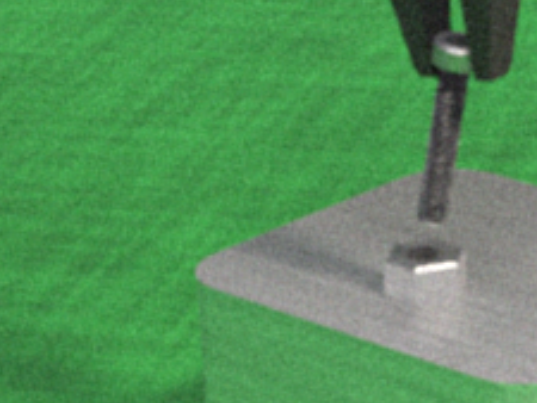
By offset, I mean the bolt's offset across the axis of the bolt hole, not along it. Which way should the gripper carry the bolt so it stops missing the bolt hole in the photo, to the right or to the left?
It should carry it to the left.
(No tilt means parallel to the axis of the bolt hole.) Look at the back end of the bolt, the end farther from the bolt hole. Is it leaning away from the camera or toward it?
Toward it
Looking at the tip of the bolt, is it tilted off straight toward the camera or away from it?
Away
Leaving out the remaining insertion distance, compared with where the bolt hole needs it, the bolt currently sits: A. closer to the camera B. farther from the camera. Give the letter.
A
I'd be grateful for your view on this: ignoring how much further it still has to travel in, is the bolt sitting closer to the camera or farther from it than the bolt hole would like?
closer
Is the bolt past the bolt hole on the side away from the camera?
No
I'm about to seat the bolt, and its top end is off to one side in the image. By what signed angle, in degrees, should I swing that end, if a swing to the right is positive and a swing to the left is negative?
-9°
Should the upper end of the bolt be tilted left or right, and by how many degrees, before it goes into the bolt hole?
Left, 9 degrees
